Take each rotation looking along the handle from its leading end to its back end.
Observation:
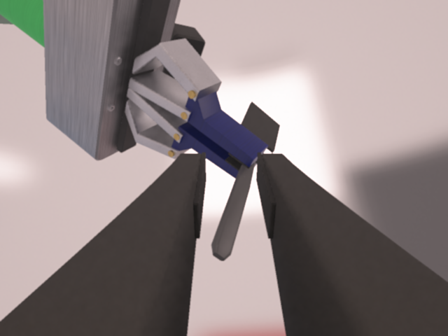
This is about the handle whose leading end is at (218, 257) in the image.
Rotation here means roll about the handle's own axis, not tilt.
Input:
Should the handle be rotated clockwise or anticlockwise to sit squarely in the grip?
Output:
Anticlockwise
